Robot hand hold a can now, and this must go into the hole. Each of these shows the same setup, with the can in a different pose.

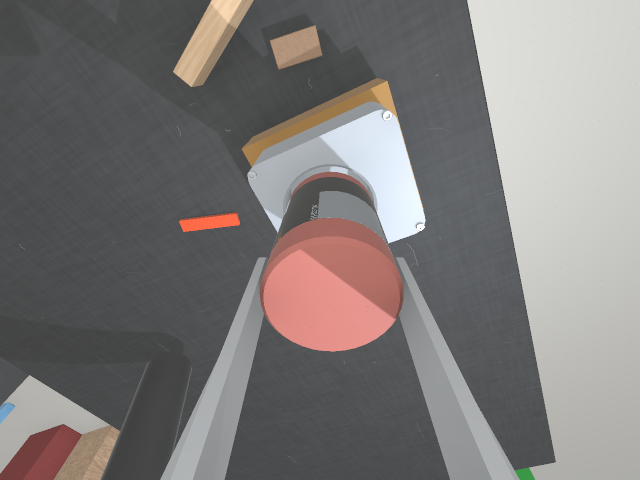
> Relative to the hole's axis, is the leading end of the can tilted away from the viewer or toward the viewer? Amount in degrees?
away, 3.3 deg
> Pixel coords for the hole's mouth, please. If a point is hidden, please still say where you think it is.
[330, 210]

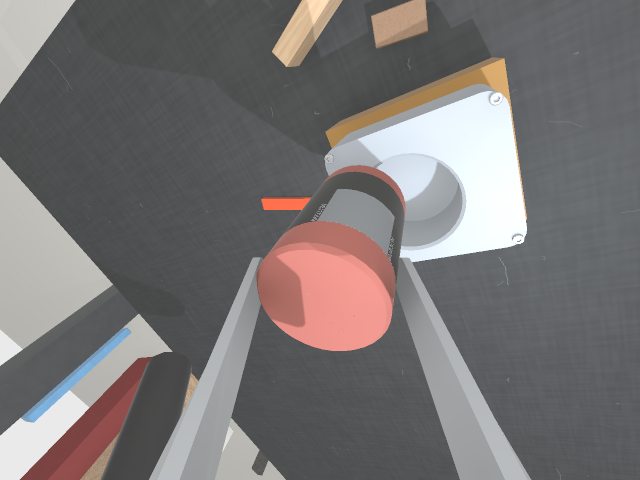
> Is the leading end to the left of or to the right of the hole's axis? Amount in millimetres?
left, 30 mm
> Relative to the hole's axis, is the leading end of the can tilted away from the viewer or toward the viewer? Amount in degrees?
toward, 0.2 deg
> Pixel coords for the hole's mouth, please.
[407, 205]

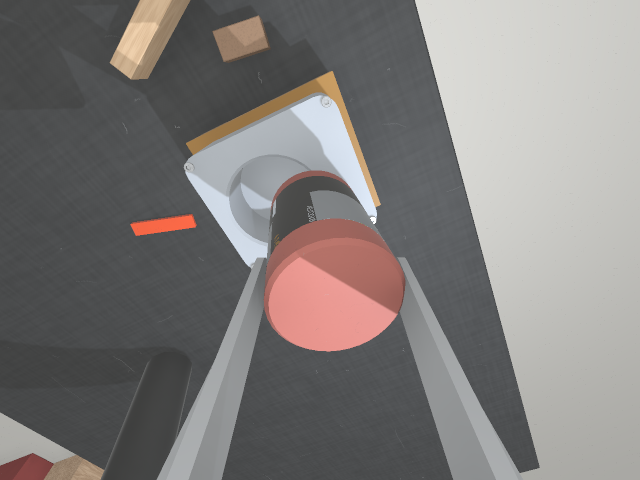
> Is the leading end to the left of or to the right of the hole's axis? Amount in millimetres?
right, 27 mm
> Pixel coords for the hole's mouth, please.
[276, 204]

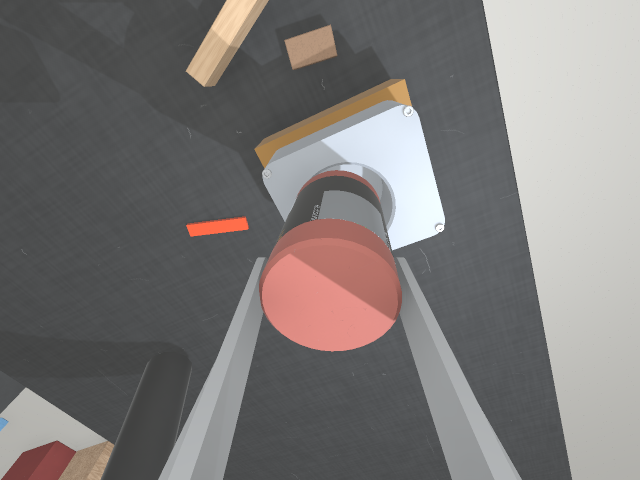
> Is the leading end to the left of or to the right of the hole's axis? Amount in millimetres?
left, 7 mm
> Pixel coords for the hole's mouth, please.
[346, 211]

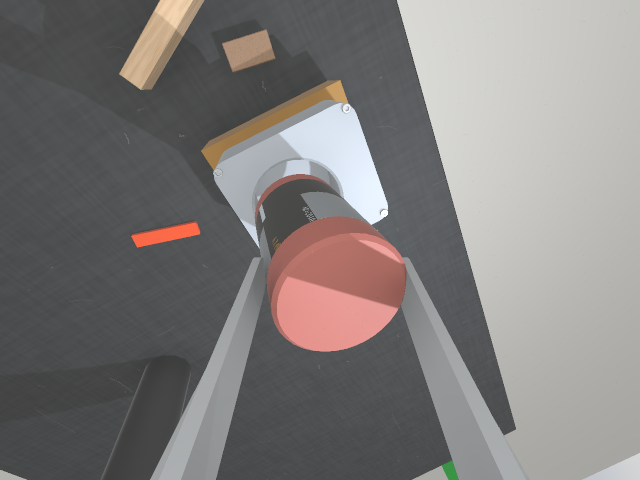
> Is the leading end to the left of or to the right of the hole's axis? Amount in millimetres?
left, 3 mm
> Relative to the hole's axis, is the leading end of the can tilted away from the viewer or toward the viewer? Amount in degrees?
0.0 deg
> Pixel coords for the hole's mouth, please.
[299, 204]

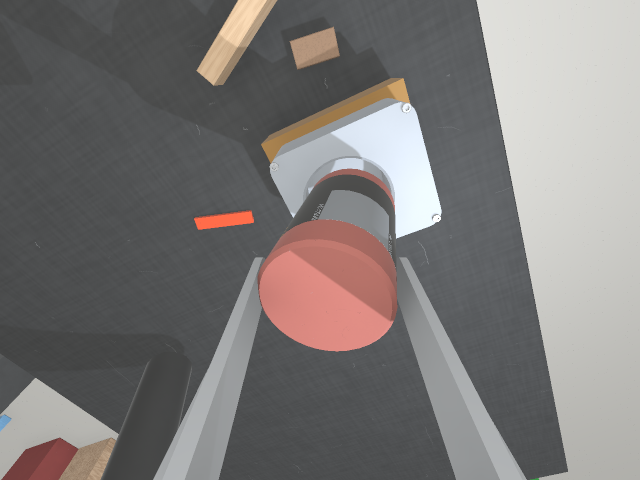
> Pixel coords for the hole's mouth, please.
[348, 202]

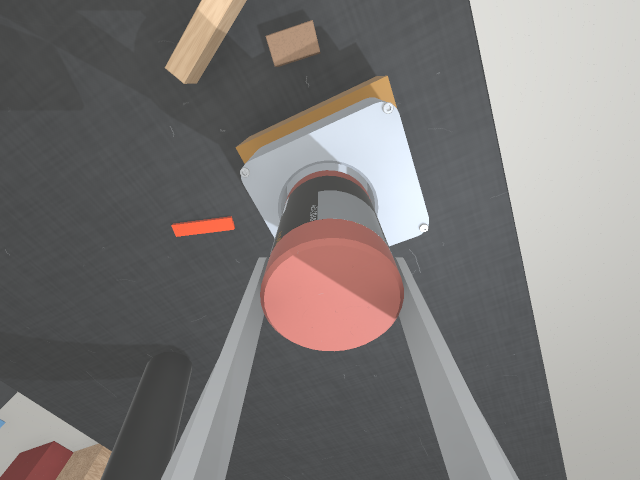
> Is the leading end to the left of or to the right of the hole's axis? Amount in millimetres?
0 mm
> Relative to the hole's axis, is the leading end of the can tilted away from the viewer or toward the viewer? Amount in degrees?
0.0 deg
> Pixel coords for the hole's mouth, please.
[328, 210]

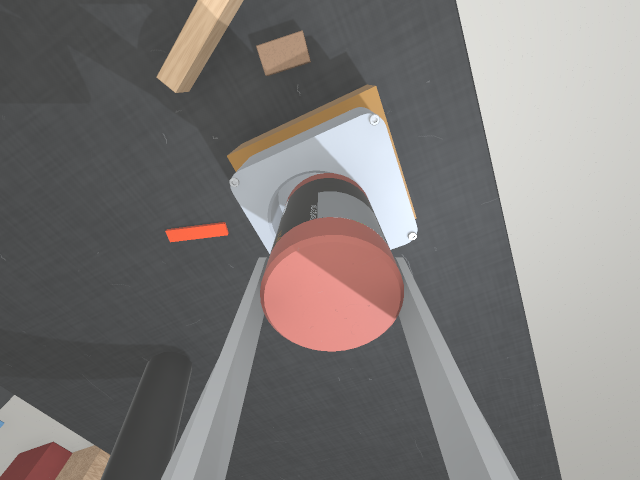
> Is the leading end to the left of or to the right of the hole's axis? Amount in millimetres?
right, 8 mm
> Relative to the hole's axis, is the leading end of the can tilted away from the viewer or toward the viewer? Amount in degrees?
away, 1.8 deg
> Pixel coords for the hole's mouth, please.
[317, 219]
